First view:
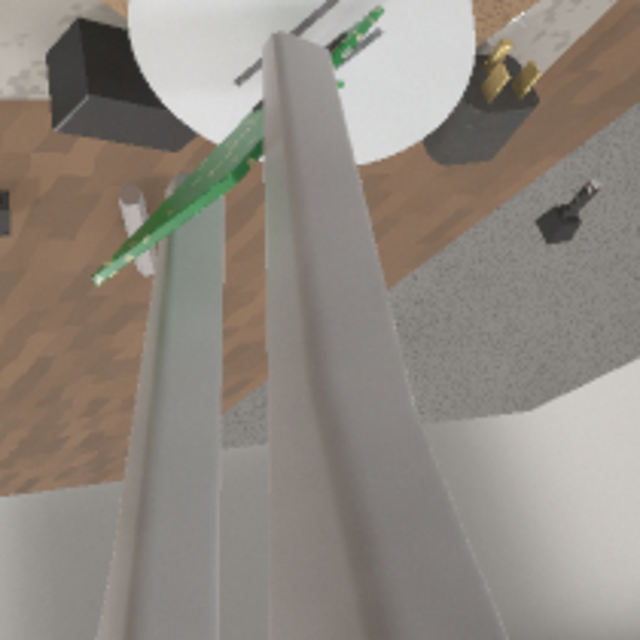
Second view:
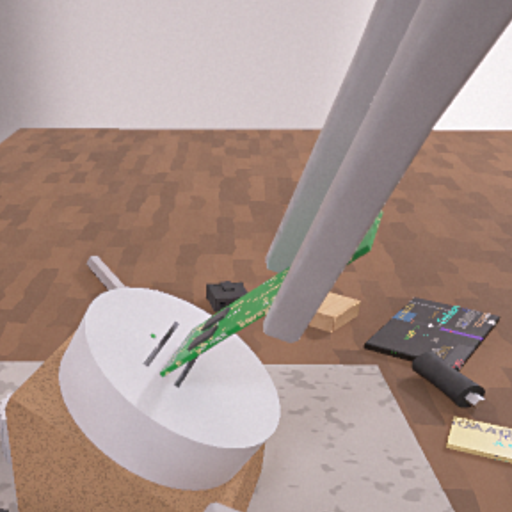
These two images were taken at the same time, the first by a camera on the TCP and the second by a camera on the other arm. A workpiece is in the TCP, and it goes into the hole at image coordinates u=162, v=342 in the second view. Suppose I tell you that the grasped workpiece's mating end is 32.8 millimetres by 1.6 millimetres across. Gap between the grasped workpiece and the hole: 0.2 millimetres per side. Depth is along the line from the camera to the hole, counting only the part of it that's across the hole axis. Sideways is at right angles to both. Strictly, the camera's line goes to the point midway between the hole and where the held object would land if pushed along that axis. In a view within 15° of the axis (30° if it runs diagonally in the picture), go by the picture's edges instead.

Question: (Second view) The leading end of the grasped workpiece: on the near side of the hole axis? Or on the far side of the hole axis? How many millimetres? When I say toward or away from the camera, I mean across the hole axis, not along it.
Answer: near side, 7 mm
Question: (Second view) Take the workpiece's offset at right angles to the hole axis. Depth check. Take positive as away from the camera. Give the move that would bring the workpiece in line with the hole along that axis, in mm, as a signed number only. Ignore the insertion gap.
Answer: +7
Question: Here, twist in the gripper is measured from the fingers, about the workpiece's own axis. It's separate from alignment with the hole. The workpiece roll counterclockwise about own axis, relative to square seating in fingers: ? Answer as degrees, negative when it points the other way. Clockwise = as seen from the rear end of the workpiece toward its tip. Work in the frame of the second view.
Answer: -13
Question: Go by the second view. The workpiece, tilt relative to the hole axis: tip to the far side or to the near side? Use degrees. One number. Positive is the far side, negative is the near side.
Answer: +1
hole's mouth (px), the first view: (325,74)
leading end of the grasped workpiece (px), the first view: (324,53)
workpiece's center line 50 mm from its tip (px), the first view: (213,175)
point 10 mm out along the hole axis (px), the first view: (322,105)
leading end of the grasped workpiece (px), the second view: (177,352)
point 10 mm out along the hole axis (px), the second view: (177,319)
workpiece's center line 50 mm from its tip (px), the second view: (318,263)
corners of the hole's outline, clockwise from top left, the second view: (175,320), (180,324), (147,367), (142,363)
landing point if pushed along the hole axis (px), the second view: (170,362)
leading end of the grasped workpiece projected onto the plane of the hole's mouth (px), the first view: (326,40)
